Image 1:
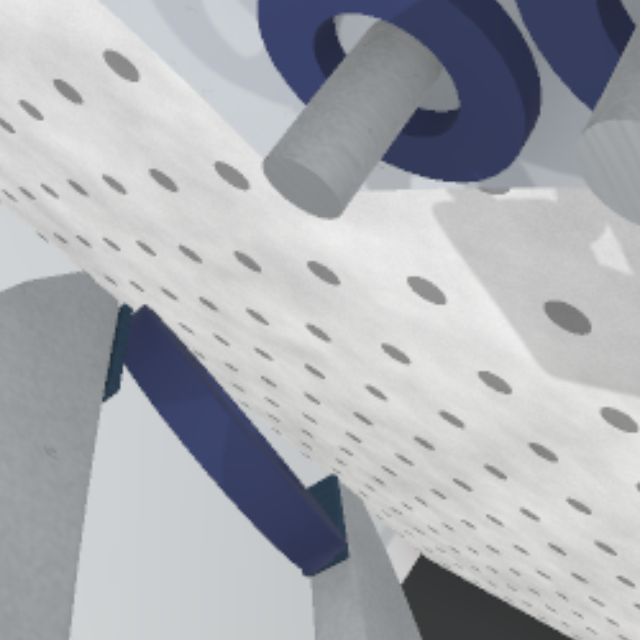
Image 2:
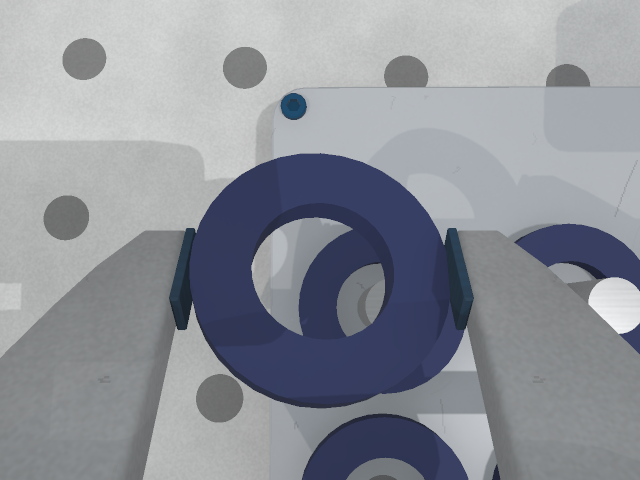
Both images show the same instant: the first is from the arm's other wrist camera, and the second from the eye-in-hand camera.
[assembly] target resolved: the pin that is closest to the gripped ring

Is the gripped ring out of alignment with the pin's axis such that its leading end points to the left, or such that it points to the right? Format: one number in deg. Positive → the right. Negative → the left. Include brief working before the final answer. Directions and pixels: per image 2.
Leading end at (318, 279)
10 mm back along its center line: (329, 257)
If it were straight, that would be at (318, 275)
The difference has a component of 10.7 px to the right
At about 7.2 px/mm, that's 10.7 / 7.2 = 1.5 mm
Its tail end leans asin(1.5 / 10) = 9° that way, so its leading end points to the left
So: -9

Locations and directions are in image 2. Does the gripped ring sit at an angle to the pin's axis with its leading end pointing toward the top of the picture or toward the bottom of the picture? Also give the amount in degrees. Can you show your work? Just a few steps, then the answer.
Leading end at (318, 279)
10 mm back along its center line: (329, 257)
If it were straight, that would be at (318, 275)
The difference has a component of 18.4 px toward the top of the picture
At about 7.19 px/mm, that's 18.4 / 7.19 = 2.6 mm
Its tail end leans asin(2.6 / 10) = 15° that way, so its leading end points toward the bottom of the picture
So: down, 15°

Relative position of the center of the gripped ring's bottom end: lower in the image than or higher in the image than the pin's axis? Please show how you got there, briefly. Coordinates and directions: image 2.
Leading end at (318, 279), pin at (393, 306)
Gap along the axis ≈ 25.0 mm
Pushed straight on, it lands at (318, 287)
Its miss has a component of 18.6 px toward the top of the picture
Scale that way ≈ 5.11 px/mm
Offset = 18.6 / 5.11 = 3.6 mm
So: higher
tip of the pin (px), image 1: (301, 188)
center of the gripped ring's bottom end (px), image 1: (248, 423)
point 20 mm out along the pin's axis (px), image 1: (202, 324)
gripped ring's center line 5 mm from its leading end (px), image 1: (217, 449)
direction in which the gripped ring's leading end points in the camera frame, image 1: [0.76, -0.64, -0.05]
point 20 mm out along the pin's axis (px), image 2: (408, 304)
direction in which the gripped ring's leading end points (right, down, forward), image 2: [-0.15, 0.38, 0.92]
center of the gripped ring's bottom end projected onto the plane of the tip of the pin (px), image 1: (356, 266)

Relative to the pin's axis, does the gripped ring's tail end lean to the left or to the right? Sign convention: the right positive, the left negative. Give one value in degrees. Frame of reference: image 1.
-15
